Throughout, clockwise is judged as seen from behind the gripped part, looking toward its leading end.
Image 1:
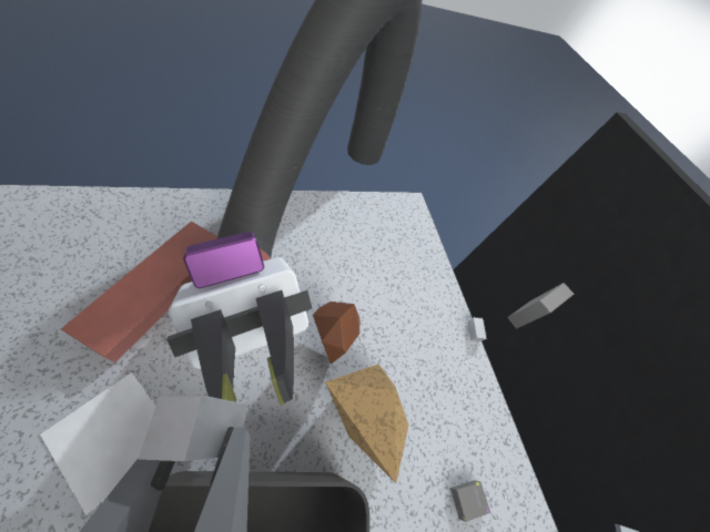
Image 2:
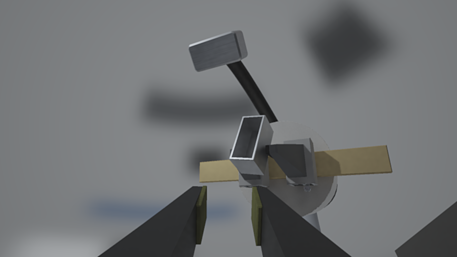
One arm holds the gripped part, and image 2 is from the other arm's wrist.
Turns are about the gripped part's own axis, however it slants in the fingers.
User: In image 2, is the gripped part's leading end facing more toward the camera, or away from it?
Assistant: Toward
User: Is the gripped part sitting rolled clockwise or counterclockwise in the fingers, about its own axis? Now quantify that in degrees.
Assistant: Counterclockwise, 9 degrees
